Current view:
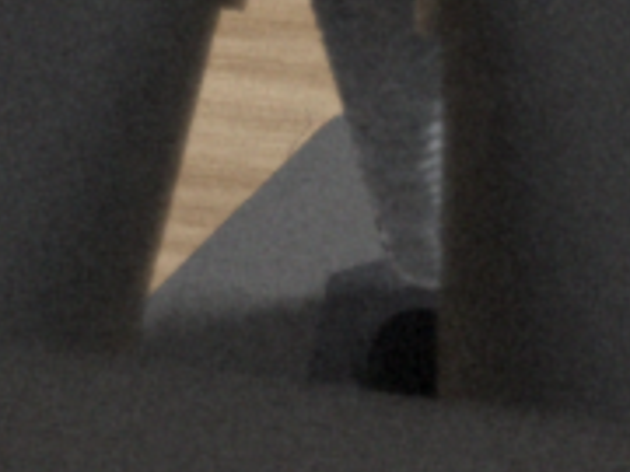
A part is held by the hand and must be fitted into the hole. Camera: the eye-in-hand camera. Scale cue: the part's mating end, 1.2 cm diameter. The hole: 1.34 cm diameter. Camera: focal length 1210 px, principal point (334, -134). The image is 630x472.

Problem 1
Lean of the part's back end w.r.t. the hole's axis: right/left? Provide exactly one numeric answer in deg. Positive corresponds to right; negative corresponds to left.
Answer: -9
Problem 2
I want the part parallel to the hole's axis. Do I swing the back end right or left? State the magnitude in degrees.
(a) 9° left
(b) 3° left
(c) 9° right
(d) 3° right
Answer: c
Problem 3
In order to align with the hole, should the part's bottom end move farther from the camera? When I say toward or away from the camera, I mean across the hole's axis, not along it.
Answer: no
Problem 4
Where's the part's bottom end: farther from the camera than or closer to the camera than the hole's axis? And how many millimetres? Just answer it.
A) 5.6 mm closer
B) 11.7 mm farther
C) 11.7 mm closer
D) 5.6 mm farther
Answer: D
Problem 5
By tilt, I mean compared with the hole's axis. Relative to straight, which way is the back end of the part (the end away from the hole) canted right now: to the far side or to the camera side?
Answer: Far side
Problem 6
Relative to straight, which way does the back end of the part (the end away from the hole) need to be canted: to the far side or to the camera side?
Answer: Camera side
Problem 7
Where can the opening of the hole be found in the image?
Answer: (423, 357)
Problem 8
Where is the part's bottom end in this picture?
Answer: (437, 240)
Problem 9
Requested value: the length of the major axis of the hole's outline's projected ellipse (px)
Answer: 117
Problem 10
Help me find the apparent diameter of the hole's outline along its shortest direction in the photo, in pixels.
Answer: 111
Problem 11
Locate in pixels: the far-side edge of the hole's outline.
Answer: (429, 301)
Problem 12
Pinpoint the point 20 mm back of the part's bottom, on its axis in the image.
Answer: (413, 139)
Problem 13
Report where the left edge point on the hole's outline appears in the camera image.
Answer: (367, 348)
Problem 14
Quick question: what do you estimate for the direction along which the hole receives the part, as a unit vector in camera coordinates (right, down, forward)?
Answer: [0.02, 0.66, 0.75]
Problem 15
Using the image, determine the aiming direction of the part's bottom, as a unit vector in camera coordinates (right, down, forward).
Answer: [0.17, 0.70, 0.69]
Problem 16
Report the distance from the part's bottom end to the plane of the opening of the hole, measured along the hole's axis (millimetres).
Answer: 19.6
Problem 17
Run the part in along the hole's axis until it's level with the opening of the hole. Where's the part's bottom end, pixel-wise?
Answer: (430, 310)
